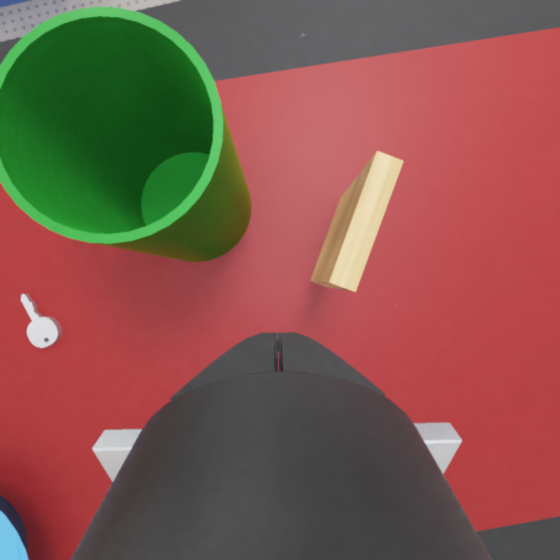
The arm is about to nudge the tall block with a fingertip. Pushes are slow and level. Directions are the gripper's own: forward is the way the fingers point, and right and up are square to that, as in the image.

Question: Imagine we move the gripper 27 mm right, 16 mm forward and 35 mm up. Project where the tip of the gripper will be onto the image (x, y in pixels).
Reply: (326, 273)

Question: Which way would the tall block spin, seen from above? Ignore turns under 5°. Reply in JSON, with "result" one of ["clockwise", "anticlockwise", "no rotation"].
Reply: {"result": "no rotation"}

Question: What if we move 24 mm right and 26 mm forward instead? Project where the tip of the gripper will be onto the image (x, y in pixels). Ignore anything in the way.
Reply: (313, 317)

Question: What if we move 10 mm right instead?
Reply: (296, 344)
